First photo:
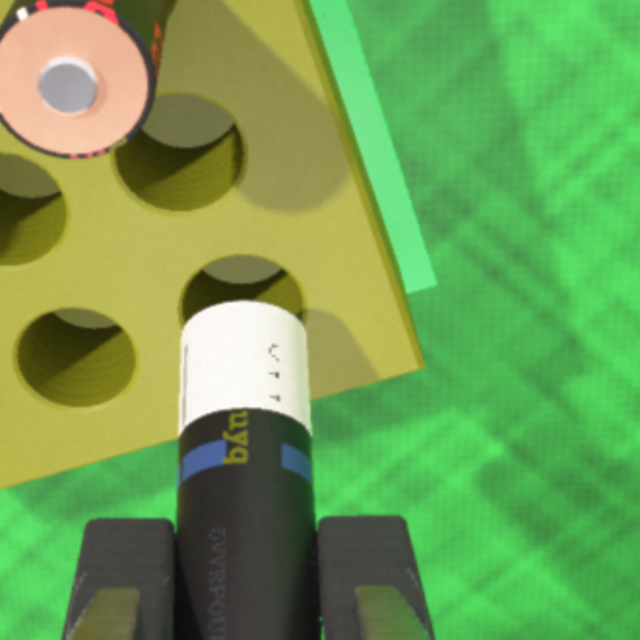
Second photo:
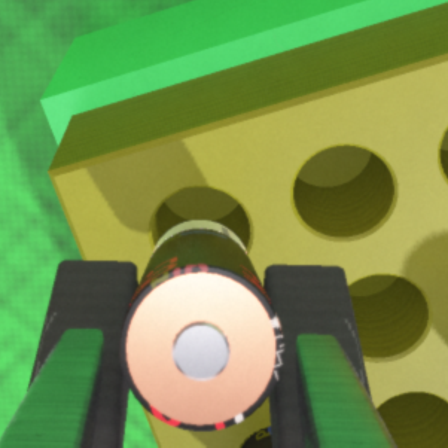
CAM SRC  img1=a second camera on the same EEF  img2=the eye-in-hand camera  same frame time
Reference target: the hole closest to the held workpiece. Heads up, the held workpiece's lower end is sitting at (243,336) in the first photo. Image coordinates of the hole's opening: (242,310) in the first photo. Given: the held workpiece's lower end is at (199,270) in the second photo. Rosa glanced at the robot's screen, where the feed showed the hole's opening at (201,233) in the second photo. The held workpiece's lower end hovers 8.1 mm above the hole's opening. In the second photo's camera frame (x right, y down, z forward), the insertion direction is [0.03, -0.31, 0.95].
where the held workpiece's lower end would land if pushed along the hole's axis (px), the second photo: (200,243)
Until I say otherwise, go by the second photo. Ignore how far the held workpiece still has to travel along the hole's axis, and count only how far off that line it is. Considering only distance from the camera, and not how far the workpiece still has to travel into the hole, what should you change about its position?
Move it closer to the camera
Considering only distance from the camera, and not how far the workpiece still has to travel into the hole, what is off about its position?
It is too far from the camera
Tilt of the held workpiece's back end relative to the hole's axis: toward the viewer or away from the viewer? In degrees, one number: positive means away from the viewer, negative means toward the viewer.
-22
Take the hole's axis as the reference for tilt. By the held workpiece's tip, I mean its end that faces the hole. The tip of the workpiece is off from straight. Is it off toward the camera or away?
away
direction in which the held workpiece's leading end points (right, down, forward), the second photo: [0.02, 0.07, 1.00]
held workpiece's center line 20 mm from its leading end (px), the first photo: (245,496)
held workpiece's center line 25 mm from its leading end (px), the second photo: (200,299)
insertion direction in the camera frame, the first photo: [0.01, -0.43, 0.90]
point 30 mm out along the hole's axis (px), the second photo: (198,350)
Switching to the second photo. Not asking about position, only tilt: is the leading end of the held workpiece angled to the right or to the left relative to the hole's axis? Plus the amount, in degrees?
0°
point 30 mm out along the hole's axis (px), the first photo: (245,473)
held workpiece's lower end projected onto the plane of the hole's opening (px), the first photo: (243,299)
